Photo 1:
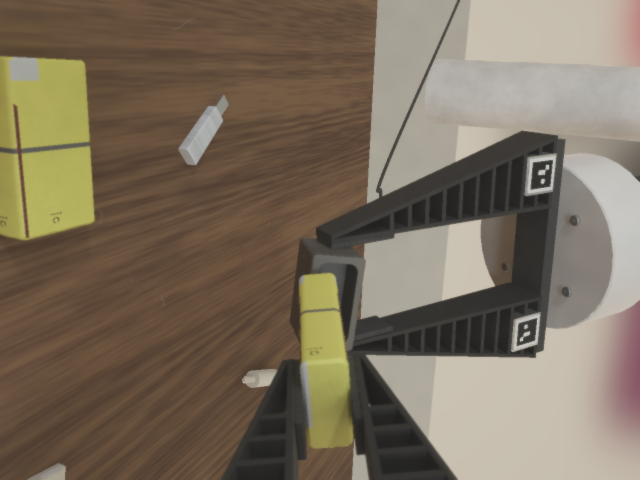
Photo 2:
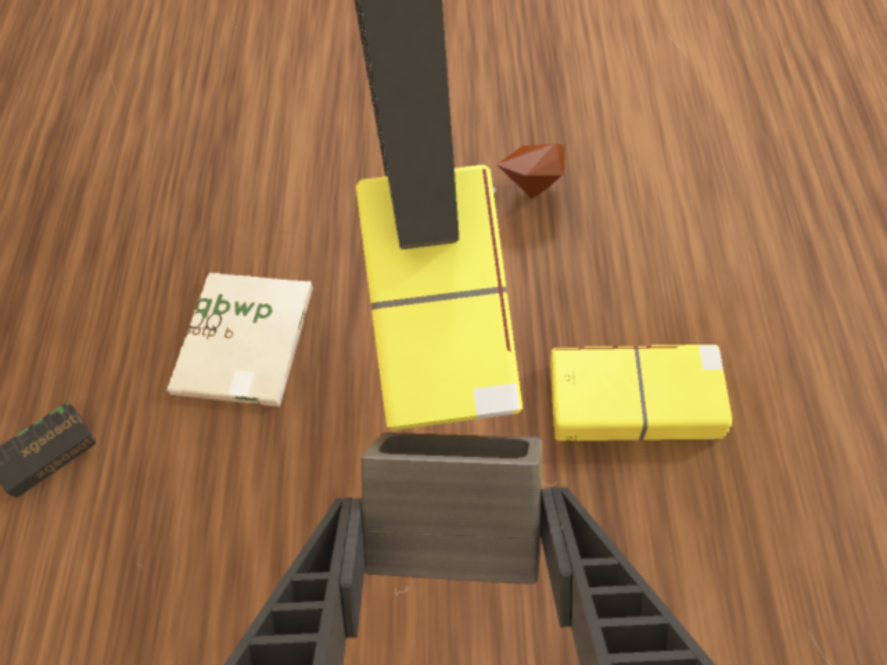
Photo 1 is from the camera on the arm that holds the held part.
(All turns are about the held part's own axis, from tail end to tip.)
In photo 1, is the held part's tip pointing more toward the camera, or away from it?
away
